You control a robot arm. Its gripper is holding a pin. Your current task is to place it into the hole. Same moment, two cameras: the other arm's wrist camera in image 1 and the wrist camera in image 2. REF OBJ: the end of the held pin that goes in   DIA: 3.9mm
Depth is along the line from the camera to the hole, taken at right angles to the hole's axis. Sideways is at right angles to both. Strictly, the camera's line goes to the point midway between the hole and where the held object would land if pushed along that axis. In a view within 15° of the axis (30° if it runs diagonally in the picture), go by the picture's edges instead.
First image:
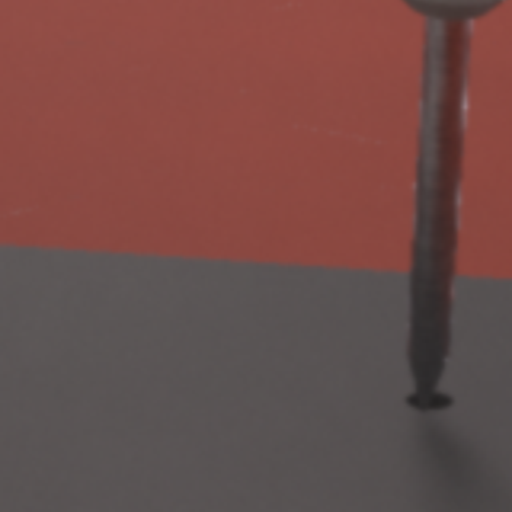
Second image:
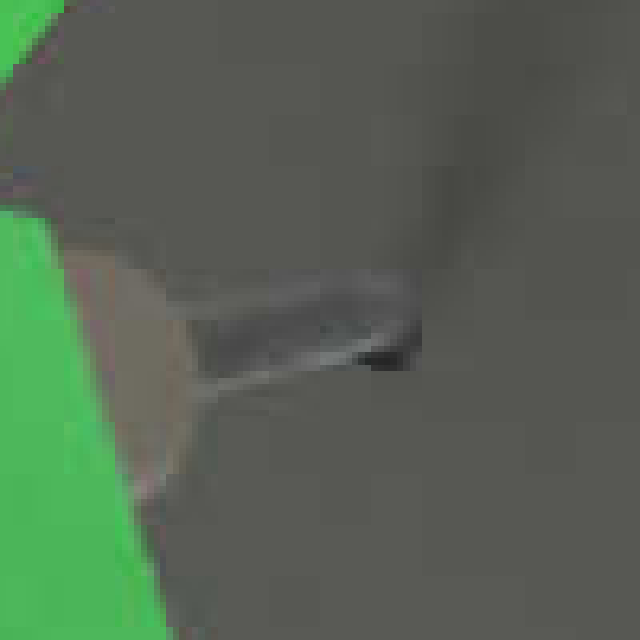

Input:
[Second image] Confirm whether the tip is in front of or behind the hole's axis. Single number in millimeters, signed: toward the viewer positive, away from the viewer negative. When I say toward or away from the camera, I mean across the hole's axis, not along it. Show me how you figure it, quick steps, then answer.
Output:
The second image: tip at (415, 298), hole at (382, 331)
The first image: tip at (424, 410), hole at (429, 400)
Let g be the gap along the axis, d the offset away from the second image's camera, and s the offset downward in the second image
s ≈ -0.8 mm
In the second image it looks -2.3 mm out along the axis: 0.42 g + 0.91 d + 0.01 s = -2.3
In the first image it looks -0.9 mm out along the axis: 0.92 g + 0.35 d + 0.17 s = -0.9
Solving: g = 0.2 mm, d = -2.6 mm
Final answer: 2.6
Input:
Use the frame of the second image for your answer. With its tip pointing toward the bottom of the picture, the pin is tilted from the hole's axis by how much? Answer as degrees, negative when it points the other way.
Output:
4
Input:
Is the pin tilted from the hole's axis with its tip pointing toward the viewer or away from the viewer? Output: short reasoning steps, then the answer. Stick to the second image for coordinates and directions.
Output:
Tip at (415, 298)
30 mm back along its center line: (176, 356)
If it were straight, that would be at (162, 419)
The difference has a component of 39.4 px toward the viewer
At about 19.95 px/mm, that's 39.4 / 19.95 = 2.0 mm
Its tail end leans asin(2.0 / 30) = 4° that way, so its tip points away from the viewer
Final answer: Away
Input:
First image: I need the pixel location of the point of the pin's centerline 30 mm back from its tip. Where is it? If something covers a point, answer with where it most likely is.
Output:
(444, 90)
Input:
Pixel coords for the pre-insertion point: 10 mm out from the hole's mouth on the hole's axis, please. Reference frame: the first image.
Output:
(432, 295)
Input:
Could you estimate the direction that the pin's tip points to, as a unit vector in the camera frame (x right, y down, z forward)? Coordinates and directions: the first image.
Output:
[-0.08, 0.87, 0.48]
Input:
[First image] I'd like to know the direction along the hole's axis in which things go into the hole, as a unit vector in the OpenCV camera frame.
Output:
[-0.05, 0.91, 0.40]
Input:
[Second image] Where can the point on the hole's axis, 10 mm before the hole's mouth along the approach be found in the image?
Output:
(307, 368)
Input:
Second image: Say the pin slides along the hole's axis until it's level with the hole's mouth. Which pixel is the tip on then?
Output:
(417, 297)
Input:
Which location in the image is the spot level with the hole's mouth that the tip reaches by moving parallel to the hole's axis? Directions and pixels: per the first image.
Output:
(424, 412)
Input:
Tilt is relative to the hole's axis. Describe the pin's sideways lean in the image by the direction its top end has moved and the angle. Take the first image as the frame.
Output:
Right, 2°
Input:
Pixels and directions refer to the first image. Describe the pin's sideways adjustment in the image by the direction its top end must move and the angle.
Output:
Left, 2°
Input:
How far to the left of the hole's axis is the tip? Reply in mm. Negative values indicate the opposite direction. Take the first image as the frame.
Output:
0.5
